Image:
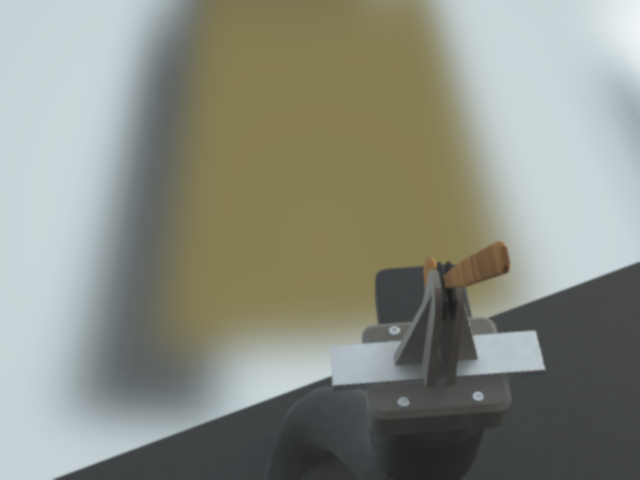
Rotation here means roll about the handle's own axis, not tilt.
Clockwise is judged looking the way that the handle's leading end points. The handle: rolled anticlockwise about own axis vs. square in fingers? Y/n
no

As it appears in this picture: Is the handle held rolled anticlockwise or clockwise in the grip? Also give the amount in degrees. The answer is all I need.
anticlockwise, 6°

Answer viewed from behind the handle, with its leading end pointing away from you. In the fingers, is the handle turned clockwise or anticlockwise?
clockwise
